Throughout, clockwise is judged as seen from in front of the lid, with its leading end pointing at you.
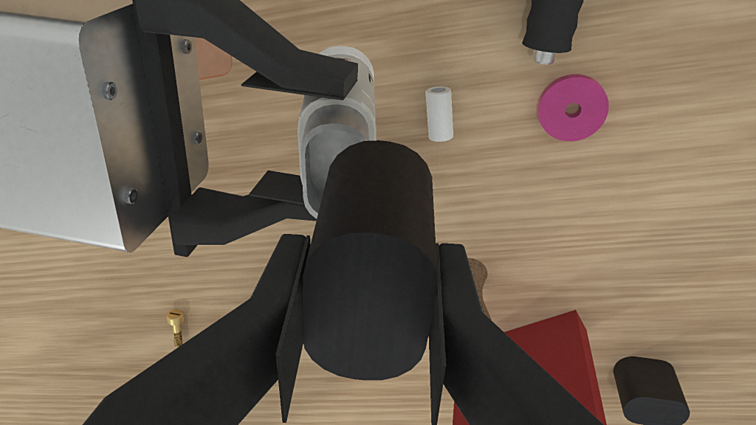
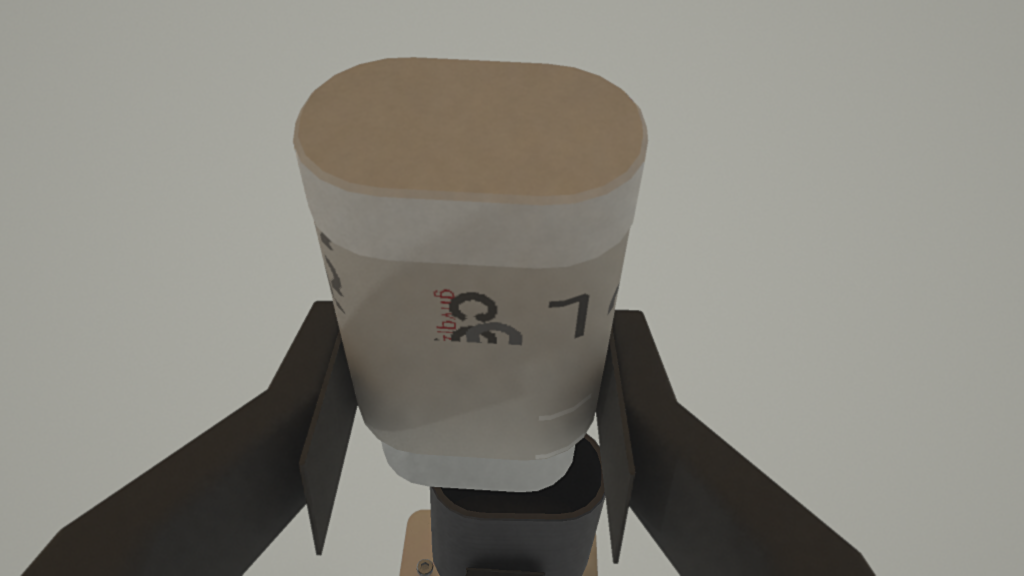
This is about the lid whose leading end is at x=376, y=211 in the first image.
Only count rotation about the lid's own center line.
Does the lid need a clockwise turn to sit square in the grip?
yes
